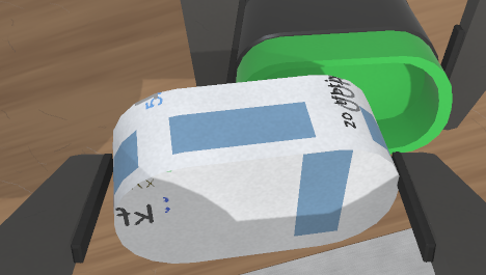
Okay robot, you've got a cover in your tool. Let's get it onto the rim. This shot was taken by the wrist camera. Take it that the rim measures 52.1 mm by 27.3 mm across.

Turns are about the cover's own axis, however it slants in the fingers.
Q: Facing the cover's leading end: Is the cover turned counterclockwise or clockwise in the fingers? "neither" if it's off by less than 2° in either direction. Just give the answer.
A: neither
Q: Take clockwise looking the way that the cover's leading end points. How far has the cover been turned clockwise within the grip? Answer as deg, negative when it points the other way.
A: +1
